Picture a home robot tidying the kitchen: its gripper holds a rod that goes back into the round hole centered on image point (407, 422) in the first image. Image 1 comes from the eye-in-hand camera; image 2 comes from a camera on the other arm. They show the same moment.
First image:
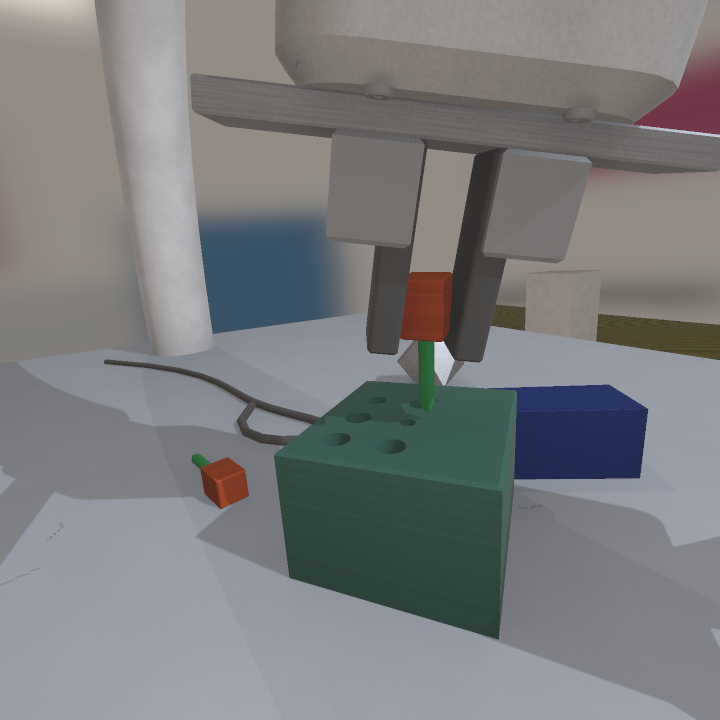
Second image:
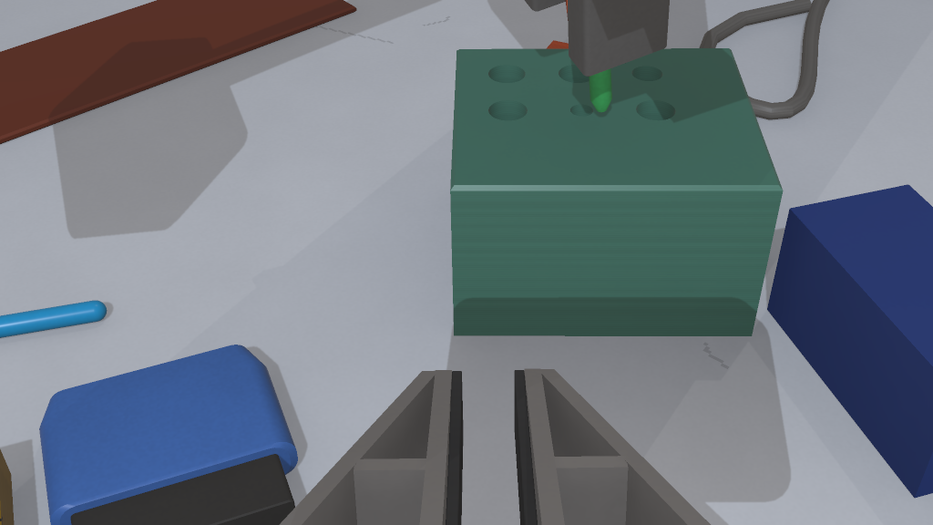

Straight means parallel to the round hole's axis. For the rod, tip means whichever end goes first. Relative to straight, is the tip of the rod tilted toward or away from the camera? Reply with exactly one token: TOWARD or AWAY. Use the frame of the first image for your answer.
AWAY

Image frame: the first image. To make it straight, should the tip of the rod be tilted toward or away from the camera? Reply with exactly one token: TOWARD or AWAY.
TOWARD

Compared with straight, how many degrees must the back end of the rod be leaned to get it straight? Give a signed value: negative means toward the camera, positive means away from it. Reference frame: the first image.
+7°

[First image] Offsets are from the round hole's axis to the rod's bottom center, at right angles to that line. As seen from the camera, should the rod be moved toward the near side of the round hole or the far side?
near

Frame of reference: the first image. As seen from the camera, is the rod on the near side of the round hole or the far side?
far

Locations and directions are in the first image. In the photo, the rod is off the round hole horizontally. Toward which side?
The right side

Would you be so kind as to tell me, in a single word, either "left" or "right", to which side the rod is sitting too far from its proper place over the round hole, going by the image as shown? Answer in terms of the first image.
right
